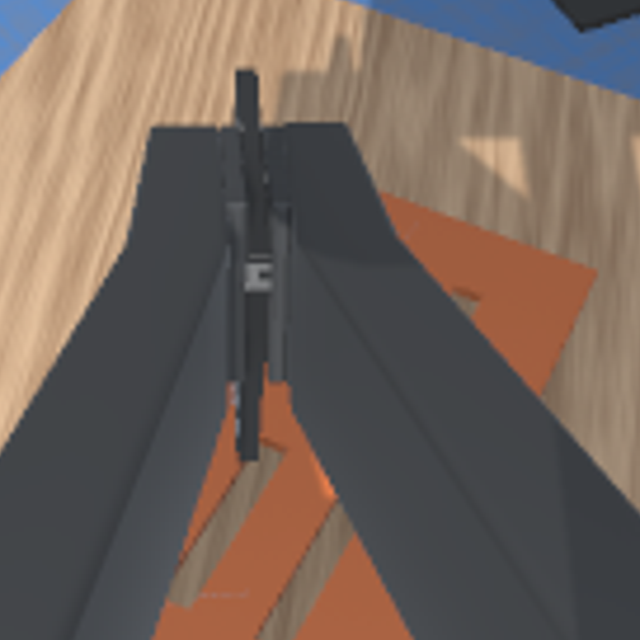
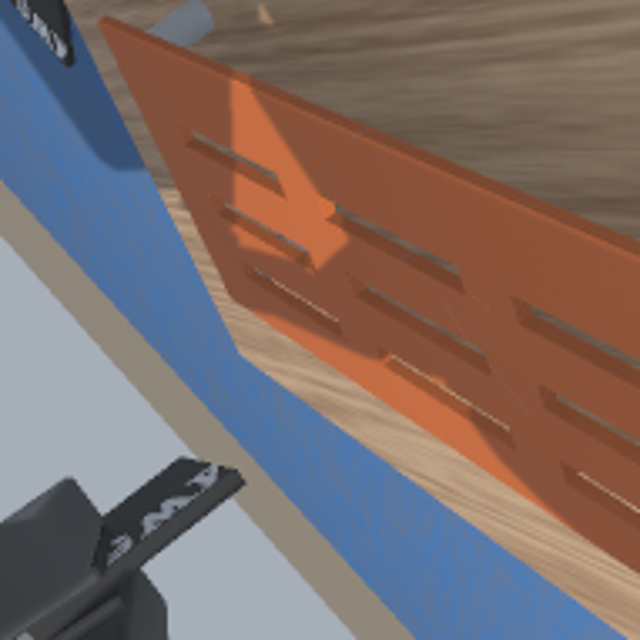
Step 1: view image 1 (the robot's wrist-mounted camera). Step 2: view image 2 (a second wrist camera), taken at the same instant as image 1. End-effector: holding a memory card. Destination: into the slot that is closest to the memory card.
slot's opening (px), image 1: (225, 520)
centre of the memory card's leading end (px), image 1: (242, 369)
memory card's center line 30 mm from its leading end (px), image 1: (251, 171)
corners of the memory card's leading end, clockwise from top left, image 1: (227, 282), (247, 282), (257, 463), (236, 463)
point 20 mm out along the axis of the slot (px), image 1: (230, 424)
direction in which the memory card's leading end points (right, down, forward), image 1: [-0.01, 0.78, 0.62]
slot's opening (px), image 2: (415, 322)
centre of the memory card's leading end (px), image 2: (212, 468)
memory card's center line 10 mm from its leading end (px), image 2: (142, 522)
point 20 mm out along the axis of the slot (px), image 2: (284, 423)
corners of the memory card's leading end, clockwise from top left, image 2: (181, 455), (236, 467), (247, 483), (191, 468)
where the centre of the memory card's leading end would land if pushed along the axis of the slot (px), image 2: (409, 314)
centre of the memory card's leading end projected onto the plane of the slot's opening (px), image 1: (234, 518)
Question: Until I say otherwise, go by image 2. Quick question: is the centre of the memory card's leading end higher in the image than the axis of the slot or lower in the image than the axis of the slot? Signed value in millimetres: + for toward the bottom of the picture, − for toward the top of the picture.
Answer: -1.1
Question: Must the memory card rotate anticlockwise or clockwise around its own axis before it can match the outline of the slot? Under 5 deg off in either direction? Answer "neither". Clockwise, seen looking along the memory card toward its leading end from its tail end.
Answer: clockwise
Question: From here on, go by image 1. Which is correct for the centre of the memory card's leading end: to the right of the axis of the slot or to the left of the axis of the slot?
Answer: right
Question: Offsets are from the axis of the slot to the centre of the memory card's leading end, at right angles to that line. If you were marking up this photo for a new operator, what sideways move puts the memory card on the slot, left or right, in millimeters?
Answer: Left, 1.0 mm
